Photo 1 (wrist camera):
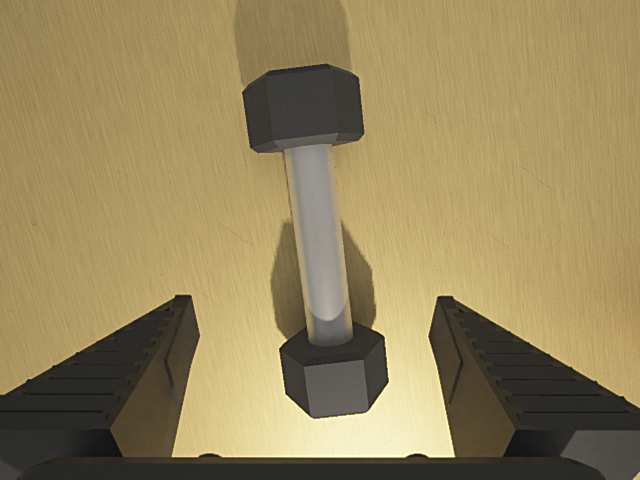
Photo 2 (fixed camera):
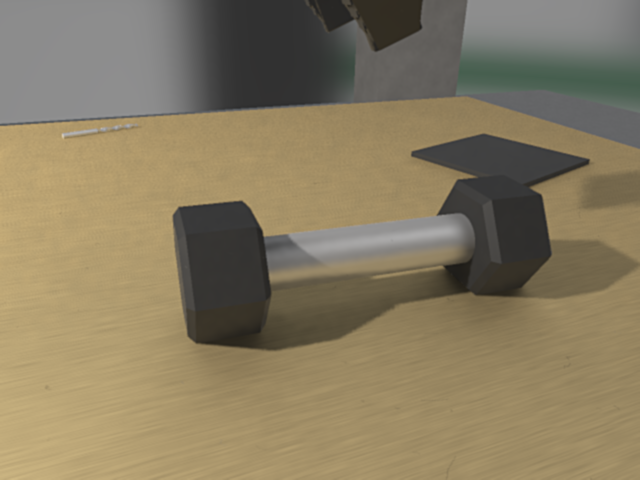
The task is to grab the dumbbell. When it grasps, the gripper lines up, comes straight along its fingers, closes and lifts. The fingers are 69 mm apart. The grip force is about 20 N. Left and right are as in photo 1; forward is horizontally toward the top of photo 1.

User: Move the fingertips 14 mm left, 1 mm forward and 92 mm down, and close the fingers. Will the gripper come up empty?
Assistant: No
